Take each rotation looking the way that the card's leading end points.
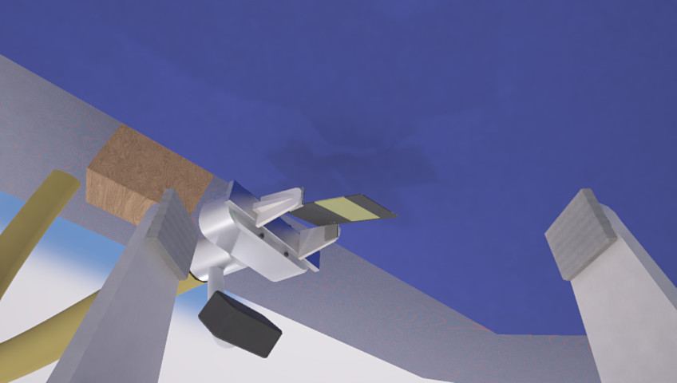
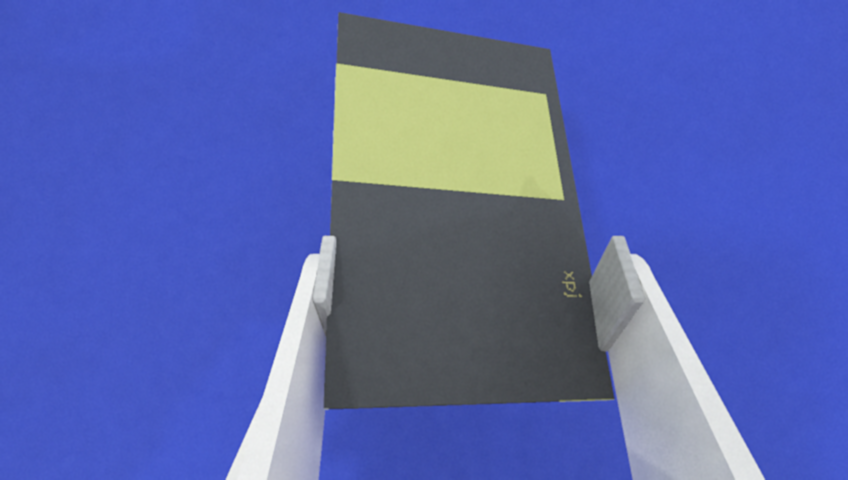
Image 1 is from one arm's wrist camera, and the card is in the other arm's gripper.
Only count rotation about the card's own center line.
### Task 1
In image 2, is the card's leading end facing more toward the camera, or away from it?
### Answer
away

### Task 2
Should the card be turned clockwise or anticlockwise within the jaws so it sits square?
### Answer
anticlockwise

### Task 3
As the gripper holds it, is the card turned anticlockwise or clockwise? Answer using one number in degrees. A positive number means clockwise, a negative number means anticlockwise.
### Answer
14
